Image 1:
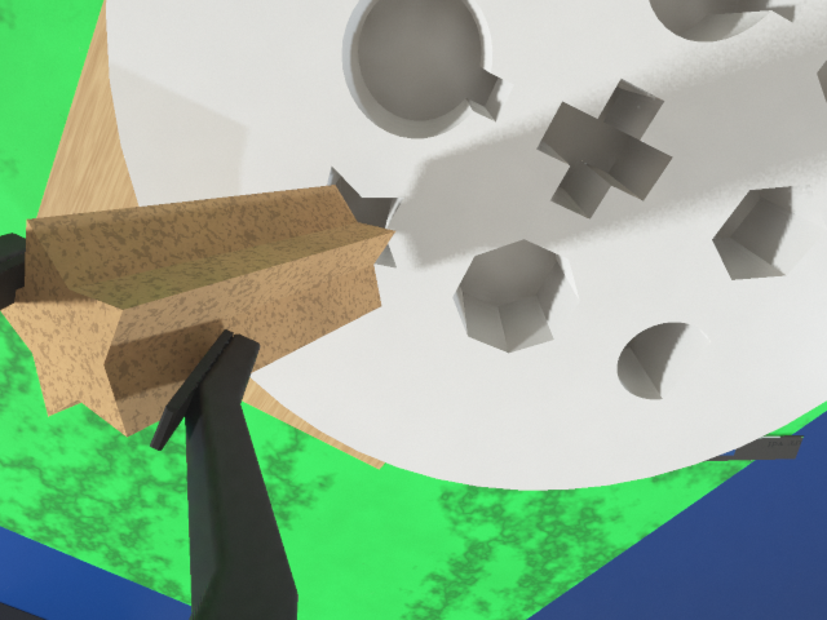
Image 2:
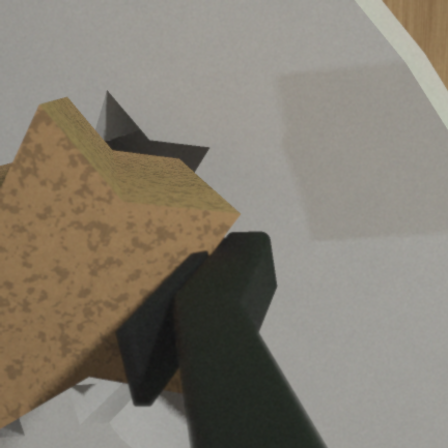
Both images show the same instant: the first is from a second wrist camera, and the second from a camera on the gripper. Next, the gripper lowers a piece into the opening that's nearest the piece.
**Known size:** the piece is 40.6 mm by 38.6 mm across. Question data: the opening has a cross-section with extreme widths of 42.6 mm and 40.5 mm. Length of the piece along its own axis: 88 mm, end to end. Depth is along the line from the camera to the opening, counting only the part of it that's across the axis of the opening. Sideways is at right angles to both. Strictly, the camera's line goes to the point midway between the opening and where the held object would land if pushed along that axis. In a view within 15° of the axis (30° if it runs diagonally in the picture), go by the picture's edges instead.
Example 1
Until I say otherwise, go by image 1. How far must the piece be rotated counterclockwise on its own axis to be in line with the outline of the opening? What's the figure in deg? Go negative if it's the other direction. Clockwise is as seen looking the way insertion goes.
4
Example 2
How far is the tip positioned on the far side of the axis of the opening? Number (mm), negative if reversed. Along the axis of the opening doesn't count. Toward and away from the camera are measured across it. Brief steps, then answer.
Image 1: tip at [343, 252], opening at [349, 228]
Image 2: tip at [84, 196], opening at [130, 183]
Let g be the gap along the axis, d the offset away from image 1's camera, and s the offset to the right in image 1
s ≈ 1.1 mm
In image 1 it looks 7.8 mm out along the axis: 0.35 g + 0.94 d - 0.01 s = 7.8
In image 2 it looks 9.5 mm out along the axis: 0.47 g - 0.28 d + 0.84 s = 9.5
Solving: g = 19.0 mm, d = 1.2 mm
So: 1.2
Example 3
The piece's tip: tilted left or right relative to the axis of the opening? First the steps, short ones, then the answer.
Tip at [343, 252]
50 mm back along its center line: [224, 289]
If it were straight, that would be at [312, 329]
The difference has a component of 98.4 px left
At about 4.3 px/mm, that's 98.4 / 4.3 = 22.9 mm
Its tail end leans asin(22.9 / 50) = 27° that way, so its tip points right
So: right
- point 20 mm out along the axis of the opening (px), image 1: [340, 249]
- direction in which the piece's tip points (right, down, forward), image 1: [0.46, -0.28, 0.84]
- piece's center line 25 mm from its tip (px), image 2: [82, 212]
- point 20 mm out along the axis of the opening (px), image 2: [88, 202]
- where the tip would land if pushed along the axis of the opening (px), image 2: [124, 178]
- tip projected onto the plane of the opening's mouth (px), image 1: [351, 233]
